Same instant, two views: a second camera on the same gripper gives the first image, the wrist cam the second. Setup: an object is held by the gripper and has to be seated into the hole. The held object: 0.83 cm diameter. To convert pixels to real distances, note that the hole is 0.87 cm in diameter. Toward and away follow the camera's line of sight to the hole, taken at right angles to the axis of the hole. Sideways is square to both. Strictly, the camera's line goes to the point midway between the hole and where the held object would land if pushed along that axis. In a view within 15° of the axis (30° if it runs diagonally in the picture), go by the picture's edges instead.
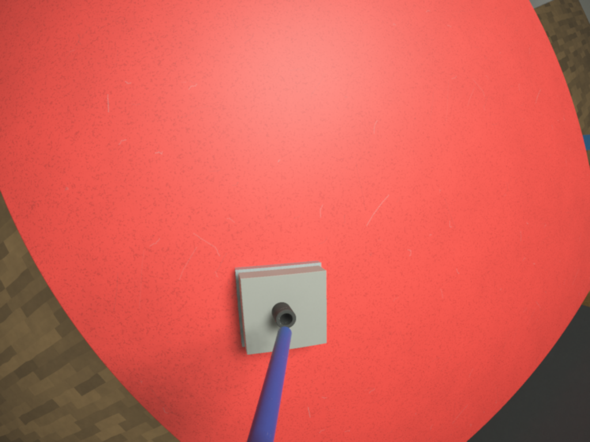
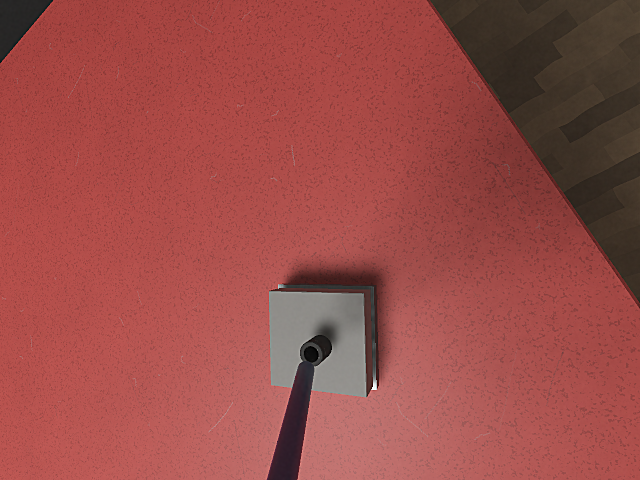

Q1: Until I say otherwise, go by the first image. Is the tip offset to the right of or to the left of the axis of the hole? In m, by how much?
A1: 0.005 m left
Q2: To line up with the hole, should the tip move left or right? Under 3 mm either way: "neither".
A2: Right
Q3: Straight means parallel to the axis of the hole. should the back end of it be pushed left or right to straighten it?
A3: right
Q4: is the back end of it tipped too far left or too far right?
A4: left
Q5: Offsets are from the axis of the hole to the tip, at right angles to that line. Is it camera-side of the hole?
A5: Yes.
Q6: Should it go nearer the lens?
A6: No
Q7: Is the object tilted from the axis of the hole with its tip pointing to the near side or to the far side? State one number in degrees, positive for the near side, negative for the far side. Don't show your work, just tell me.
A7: -11
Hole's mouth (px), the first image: (286, 319)
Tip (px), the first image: (284, 333)
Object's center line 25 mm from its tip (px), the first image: (280, 351)
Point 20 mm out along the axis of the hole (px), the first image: (293, 332)
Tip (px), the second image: (306, 369)
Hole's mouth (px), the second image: (311, 354)
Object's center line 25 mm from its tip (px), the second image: (300, 393)
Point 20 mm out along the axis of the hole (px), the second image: (295, 366)
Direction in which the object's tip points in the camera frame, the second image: [0.05, -0.04, 1.00]
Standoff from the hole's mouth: 0.021 m
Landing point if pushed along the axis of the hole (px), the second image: (321, 356)
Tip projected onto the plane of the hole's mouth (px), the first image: (277, 319)
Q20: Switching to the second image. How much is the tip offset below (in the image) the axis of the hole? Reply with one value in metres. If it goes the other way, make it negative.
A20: +0.001
